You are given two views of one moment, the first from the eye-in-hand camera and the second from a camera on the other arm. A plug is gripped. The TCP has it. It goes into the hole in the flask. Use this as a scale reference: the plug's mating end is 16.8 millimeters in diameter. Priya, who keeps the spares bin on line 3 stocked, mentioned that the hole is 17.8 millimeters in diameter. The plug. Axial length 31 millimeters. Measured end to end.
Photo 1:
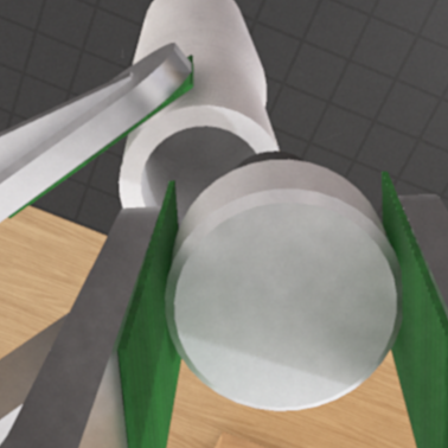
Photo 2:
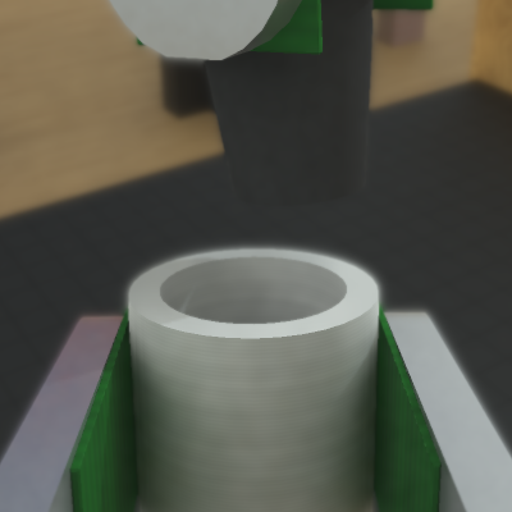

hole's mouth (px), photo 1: (203, 185)
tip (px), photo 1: (273, 199)
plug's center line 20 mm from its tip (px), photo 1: (280, 259)
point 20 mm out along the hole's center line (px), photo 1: (207, 247)
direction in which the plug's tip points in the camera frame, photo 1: [-0.04, -0.21, 0.98]
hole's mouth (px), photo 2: (253, 287)
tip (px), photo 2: (299, 186)
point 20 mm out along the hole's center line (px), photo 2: (250, 76)
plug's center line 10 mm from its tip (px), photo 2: (290, 88)
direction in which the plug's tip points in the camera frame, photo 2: [0.10, 0.95, 0.28]
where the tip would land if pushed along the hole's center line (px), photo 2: (299, 259)
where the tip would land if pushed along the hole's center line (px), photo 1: (267, 178)

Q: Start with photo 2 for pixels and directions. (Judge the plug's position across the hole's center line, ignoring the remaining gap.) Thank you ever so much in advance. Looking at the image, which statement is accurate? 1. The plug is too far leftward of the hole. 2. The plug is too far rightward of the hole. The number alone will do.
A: 2

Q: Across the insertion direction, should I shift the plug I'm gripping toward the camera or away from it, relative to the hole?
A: I should shift it toward the camera.

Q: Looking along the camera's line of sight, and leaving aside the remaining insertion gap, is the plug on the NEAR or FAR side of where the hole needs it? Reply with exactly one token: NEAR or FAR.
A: FAR

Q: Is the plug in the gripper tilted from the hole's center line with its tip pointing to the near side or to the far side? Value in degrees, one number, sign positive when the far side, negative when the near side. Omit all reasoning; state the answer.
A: 1

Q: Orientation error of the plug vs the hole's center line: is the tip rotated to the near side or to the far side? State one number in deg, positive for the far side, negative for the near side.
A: 1
